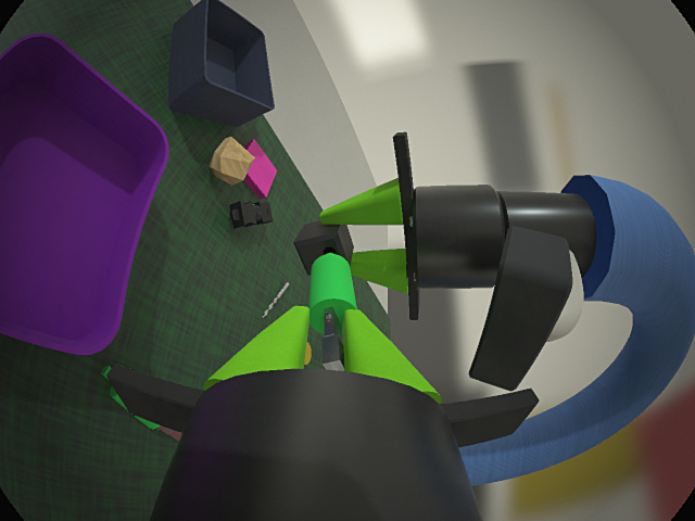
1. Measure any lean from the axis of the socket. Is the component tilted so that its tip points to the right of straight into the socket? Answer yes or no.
no

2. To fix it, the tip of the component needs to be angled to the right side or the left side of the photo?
It needs to be angled to the right side.

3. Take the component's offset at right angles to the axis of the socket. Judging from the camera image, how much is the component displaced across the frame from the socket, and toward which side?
1.3 mm toward the right

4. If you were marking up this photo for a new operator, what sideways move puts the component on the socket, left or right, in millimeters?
Left, 1.3 mm

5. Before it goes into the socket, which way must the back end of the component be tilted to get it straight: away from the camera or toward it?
The back end must be tilted 5° away from the camera.

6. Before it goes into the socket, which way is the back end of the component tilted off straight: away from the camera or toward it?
The back end is tilted 5° toward the camera.

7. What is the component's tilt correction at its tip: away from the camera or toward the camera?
The tip needs 5° toward the camera.
